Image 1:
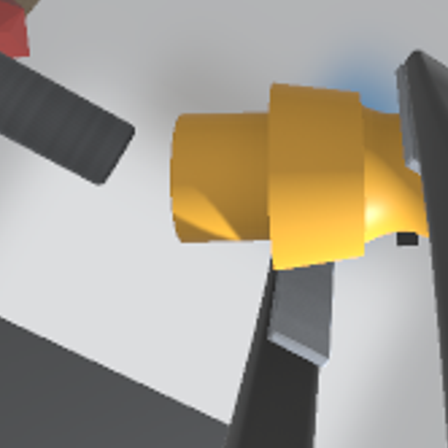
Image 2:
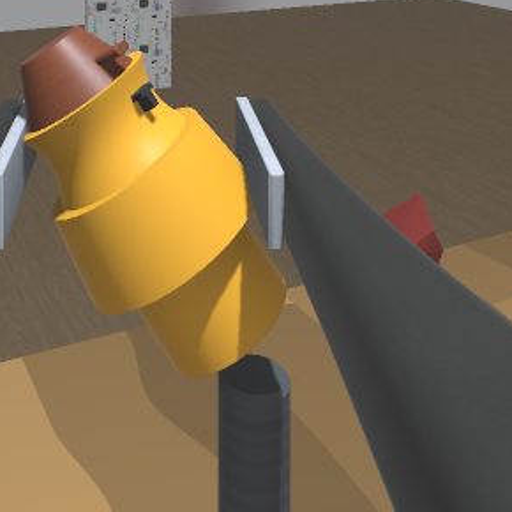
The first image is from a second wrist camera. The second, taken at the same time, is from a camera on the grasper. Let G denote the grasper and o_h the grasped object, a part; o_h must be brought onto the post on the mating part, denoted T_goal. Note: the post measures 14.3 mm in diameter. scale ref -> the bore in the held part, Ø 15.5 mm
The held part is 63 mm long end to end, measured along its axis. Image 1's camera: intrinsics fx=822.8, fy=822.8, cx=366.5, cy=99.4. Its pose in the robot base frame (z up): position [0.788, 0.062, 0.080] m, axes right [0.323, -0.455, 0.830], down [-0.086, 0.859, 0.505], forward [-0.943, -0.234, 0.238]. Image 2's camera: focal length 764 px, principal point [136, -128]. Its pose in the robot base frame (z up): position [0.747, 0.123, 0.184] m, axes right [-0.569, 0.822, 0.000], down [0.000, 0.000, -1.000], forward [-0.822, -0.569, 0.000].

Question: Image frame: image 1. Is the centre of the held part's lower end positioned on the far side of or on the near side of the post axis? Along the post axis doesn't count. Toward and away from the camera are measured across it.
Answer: near side
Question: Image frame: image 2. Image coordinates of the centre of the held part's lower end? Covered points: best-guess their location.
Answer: [229, 321]
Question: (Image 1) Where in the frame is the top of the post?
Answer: [120, 157]
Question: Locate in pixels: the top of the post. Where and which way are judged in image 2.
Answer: [253, 373]
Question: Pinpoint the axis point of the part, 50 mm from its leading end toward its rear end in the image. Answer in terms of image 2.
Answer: [86, 103]
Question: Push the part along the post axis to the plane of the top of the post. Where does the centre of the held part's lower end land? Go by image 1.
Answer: [126, 148]
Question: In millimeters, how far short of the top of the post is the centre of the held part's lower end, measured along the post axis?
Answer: 12.6 mm
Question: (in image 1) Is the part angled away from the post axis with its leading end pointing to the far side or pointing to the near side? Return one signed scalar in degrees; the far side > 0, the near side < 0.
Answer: +17
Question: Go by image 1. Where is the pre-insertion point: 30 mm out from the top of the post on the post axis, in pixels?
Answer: [244, 225]
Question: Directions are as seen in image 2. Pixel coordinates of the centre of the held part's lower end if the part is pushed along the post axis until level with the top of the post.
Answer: [229, 386]
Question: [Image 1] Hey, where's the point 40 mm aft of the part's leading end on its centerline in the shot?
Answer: [376, 173]
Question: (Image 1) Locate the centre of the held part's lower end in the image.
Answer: [181, 178]
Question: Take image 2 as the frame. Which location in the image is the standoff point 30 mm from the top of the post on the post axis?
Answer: [253, 222]
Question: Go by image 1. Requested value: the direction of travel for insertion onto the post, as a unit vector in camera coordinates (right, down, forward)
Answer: [-0.83, -0.50, -0.24]
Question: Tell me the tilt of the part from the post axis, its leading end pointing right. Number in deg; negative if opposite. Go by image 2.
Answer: +34
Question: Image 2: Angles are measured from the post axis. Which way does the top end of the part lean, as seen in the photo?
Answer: Left
